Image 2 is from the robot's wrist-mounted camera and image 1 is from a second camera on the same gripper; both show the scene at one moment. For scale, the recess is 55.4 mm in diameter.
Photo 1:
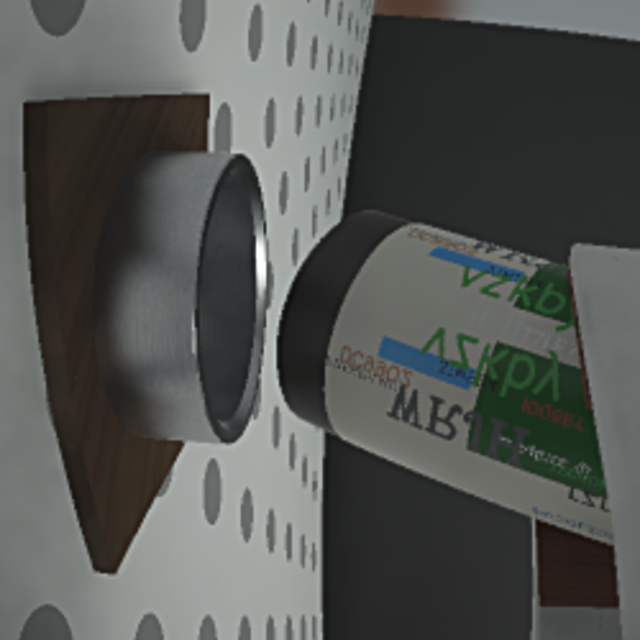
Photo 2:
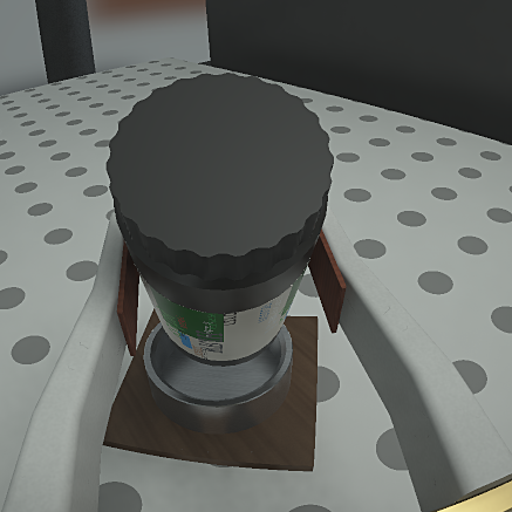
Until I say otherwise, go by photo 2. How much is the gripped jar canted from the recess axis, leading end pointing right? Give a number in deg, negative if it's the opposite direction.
-1
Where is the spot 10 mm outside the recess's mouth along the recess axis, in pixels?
(216, 331)
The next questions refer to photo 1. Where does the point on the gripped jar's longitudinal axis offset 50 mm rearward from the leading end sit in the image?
(546, 389)
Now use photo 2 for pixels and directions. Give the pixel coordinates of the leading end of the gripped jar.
(222, 307)
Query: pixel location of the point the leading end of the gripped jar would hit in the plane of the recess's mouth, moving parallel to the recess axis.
(225, 346)
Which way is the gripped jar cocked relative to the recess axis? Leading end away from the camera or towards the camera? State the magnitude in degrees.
Away, 30°
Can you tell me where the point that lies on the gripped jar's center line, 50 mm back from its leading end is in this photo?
(221, 258)
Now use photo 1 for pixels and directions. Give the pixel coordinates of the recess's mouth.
(238, 299)
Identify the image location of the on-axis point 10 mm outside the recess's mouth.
(280, 301)
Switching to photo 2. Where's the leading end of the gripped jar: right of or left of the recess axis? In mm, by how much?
Right, 3.2 mm
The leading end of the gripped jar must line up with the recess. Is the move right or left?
Left
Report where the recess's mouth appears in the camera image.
(217, 347)
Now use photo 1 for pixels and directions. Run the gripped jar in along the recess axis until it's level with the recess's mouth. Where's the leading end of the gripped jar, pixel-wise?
(240, 310)
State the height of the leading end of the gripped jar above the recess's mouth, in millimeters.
23.8 mm
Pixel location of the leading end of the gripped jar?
(340, 315)
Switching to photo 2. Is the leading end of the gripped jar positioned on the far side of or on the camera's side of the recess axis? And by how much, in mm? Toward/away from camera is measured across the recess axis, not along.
Far side, 0.2 mm
